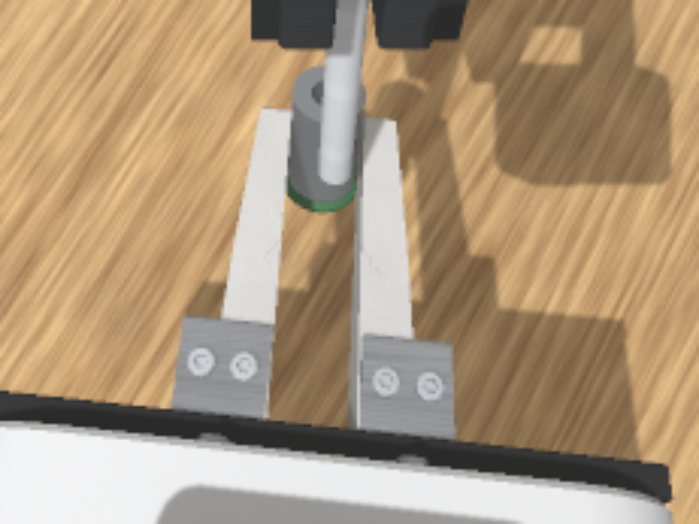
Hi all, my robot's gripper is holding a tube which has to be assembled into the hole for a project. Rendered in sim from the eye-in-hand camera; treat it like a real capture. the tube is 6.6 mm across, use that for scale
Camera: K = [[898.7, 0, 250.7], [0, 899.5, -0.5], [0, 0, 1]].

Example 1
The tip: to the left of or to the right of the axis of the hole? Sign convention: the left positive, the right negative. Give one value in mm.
-2.9
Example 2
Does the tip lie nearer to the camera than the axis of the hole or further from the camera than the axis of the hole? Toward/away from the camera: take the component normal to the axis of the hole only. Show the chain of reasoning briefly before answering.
Tip at (335, 170), hole at (329, 93)
Gap along the axis ≈ 0.2 mm
Pushed straight in, it lands at (334, 171)
Its miss has a component of 76.7 px nearer to the camera
Scale that way ≈ 3.89 px/mm
Offset = 76.7 / 3.89 = 19.7 mm
=> nearer
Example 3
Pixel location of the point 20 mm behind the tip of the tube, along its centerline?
(339, 109)
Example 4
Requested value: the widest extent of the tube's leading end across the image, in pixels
33 px
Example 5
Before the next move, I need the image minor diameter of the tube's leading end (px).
27 px
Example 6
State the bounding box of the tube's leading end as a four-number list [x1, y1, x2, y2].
[318, 157, 351, 184]
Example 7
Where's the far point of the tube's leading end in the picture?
(336, 157)
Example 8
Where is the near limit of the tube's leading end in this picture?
(333, 184)
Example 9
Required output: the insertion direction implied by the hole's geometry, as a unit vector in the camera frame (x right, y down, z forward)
[0.00, 0.70, 0.72]
